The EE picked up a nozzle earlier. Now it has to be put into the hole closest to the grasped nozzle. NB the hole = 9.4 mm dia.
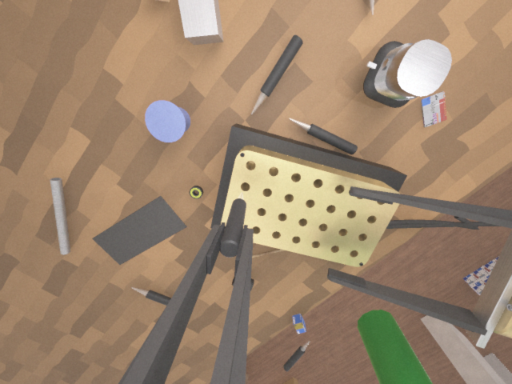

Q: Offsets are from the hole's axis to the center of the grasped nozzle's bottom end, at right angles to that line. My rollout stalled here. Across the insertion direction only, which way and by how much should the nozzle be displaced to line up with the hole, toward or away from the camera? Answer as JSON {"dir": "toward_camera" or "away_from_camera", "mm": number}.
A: {"dir": "toward_camera", "mm": 3.9}

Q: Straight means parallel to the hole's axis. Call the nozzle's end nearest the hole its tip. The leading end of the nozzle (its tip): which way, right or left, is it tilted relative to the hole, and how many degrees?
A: Left, 2°

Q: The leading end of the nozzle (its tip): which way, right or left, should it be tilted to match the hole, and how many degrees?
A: Right, 2°

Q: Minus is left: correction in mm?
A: 1.5 mm

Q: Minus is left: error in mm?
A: -1.5 mm

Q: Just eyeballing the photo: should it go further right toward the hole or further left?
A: It should go further right.
